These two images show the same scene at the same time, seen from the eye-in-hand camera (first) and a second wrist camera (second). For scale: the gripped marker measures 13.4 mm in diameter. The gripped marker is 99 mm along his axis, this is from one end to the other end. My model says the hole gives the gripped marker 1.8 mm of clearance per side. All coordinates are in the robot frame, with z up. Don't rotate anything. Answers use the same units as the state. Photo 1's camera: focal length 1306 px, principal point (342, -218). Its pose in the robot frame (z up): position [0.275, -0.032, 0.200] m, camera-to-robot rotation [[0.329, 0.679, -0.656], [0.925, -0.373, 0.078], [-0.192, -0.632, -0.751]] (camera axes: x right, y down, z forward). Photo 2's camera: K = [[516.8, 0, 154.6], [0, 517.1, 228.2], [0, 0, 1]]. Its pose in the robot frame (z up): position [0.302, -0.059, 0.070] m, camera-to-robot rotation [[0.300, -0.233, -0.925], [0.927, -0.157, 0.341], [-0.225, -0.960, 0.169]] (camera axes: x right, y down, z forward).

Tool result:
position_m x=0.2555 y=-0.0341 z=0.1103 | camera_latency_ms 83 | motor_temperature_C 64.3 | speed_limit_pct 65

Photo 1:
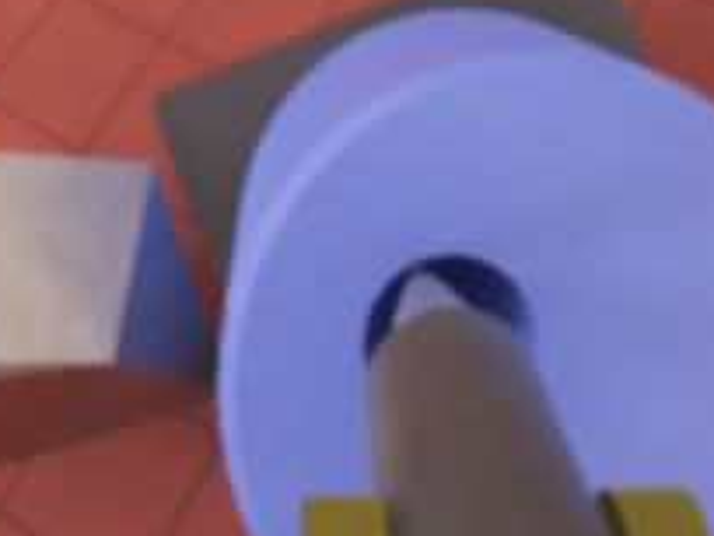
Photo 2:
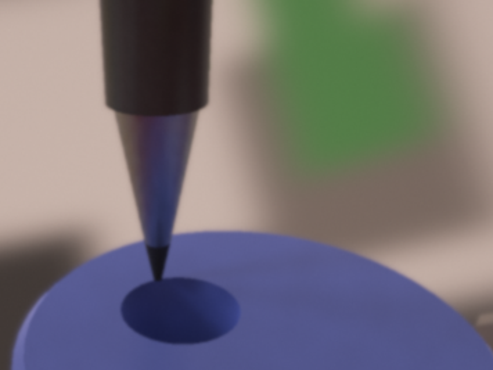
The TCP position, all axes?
x=0.2555 y=-0.0341 z=0.1103
